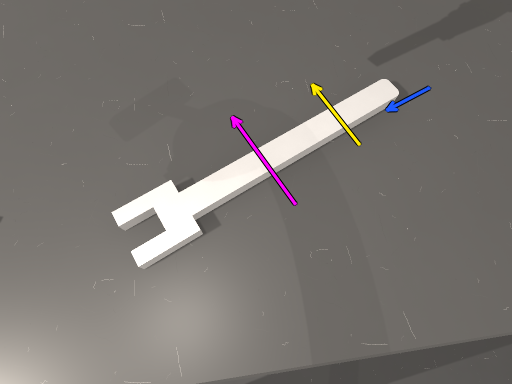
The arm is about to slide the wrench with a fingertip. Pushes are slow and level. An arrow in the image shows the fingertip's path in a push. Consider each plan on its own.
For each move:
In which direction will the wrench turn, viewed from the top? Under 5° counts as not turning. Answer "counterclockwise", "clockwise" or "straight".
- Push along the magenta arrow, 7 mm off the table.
counterclockwise
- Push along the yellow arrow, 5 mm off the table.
counterclockwise
